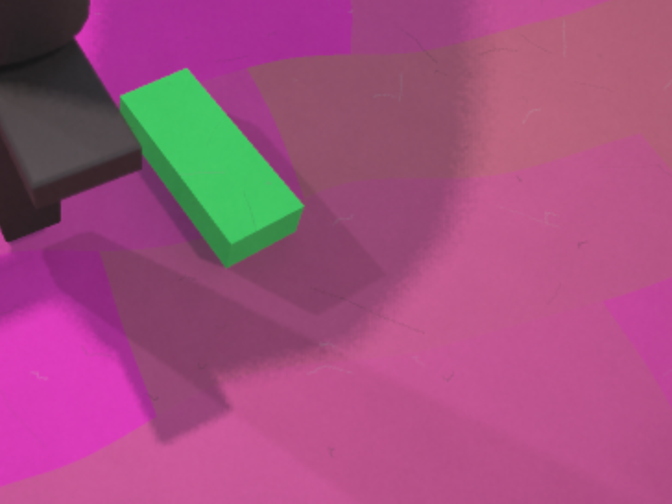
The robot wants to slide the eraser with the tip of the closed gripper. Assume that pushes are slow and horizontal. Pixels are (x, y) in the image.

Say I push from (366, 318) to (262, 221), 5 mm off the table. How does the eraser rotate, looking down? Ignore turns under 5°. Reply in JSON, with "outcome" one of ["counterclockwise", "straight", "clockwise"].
{"outcome": "straight"}
